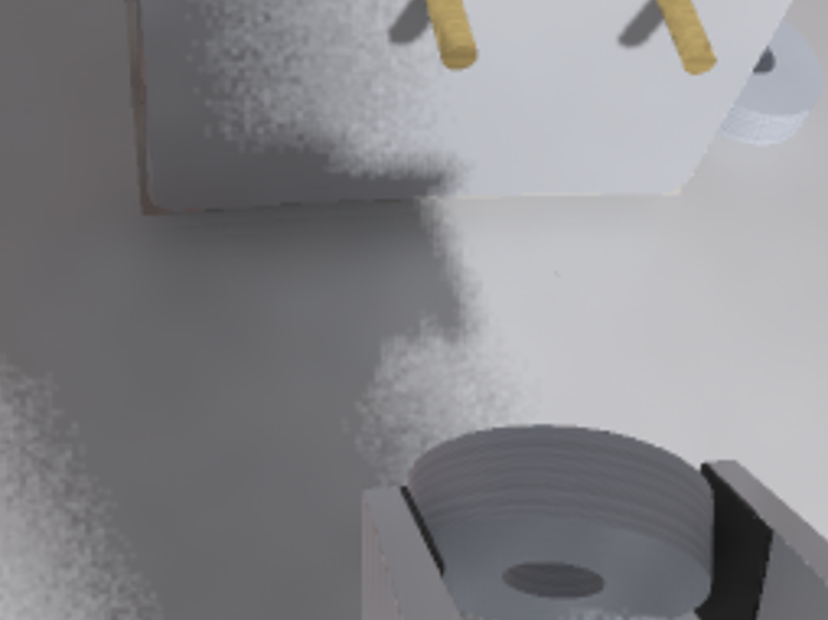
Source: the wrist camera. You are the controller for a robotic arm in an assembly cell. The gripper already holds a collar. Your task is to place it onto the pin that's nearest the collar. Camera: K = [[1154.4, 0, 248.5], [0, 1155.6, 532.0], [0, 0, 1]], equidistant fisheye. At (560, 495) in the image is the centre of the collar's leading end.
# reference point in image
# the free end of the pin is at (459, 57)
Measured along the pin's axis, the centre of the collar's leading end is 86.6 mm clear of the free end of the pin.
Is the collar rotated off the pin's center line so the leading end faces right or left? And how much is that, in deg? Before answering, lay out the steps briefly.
Leading end at (560, 495)
10 mm back along its center line: (555, 557)
If it were straight, that would be at (572, 558)
The difference has a component of 16.6 px left
At about 6.69 px/mm, that's 16.6 / 6.69 = 2.5 mm
Its tail end leans asin(2.5 / 10) = 14° that way, so its leading end points right
Answer: Right, 14 degrees
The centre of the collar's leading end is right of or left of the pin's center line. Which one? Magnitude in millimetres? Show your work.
Leading end at (560, 495), pin at (459, 57)
Gap along the axis ≈ 86.6 mm
Pushed straight on, it lands at (456, 58)
Its miss has a component of 3.8 px left
Scale that way ≈ 5.38 px/mm
Offset = 3.8 / 5.38 = 0.7 mm
Answer: Left, 0.7 mm
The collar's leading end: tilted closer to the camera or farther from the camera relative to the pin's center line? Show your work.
If it were straight, the collar would be seen about 72° from end-on
It's seen about 66° from end-on
Its tail end leans 72 - 66 = 6° closer to the camera, so its leading end points farther from the camera
Answer: Farther
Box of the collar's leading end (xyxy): [408, 423, 713, 552]
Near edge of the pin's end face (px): (456, 46)
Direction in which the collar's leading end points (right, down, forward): [0.17, -0.92, 0.35]
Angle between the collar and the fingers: 44 degrees
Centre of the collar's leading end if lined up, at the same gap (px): (565, 495)
